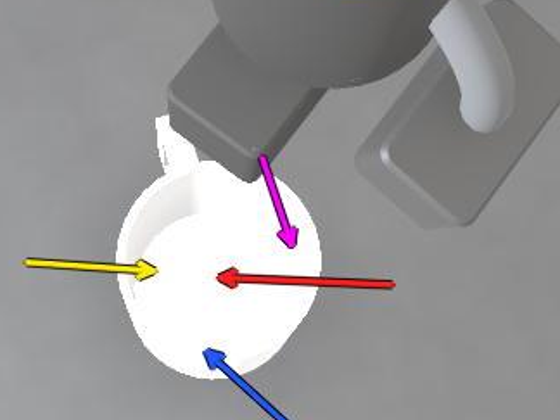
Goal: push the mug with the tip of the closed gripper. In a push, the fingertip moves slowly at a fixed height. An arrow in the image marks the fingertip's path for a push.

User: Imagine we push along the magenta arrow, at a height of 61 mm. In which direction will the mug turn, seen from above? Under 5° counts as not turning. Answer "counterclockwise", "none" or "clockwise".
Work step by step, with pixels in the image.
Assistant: The push goes from [262, 158] to [291, 244].
In the image, it goes mostly down.
The center of mass is at [211, 267]. Projected to the push's height, it's at [212, 258].
The push's line passes right of the center of mass.
Pushing down, right of the center of mass, turns it clockwise.
Answer: clockwise
